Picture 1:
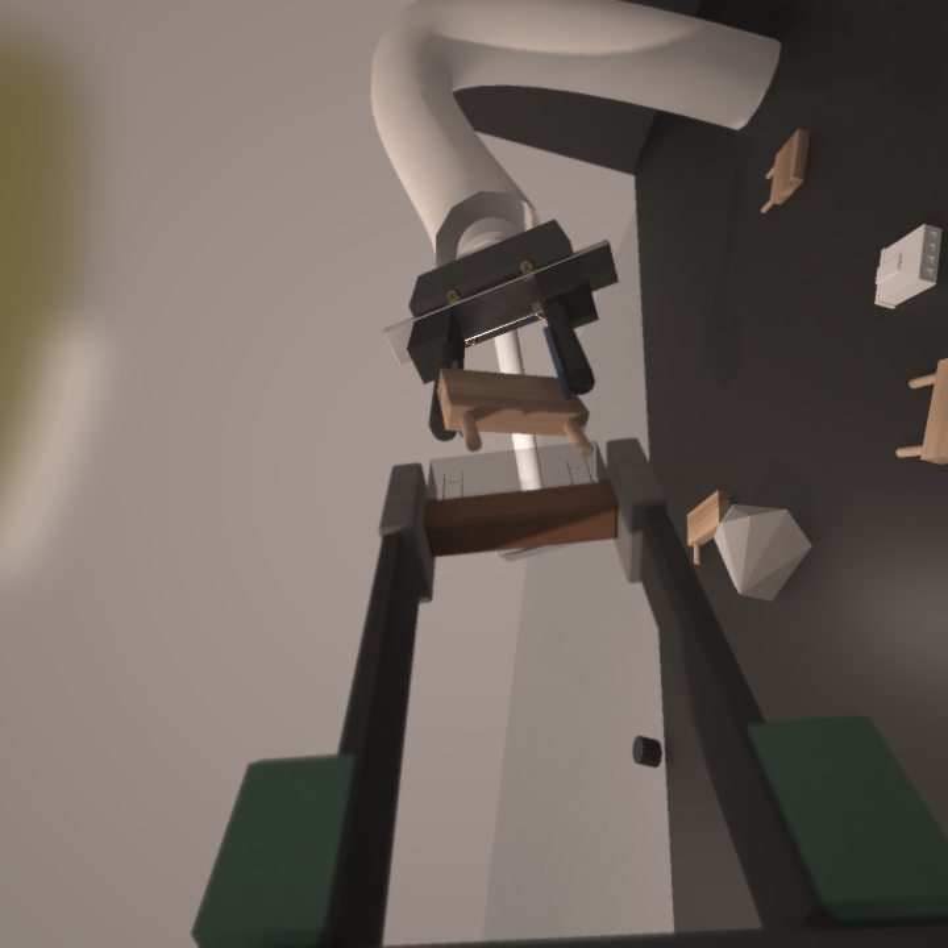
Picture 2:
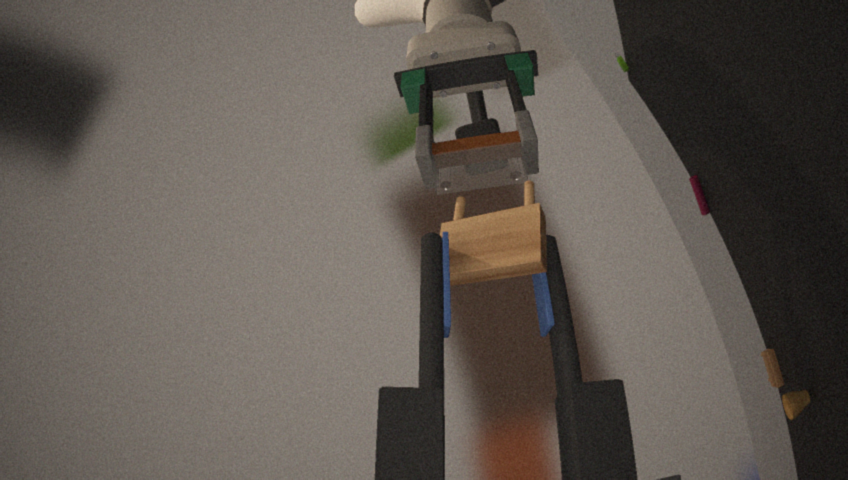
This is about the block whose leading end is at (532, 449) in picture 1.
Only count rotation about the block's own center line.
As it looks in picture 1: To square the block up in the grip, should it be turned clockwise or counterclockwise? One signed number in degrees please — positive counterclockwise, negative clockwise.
30

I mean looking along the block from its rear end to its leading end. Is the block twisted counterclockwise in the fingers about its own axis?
Yes

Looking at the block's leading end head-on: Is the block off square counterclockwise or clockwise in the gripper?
Clockwise

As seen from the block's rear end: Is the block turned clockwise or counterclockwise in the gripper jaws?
Counterclockwise

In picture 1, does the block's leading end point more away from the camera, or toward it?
Toward
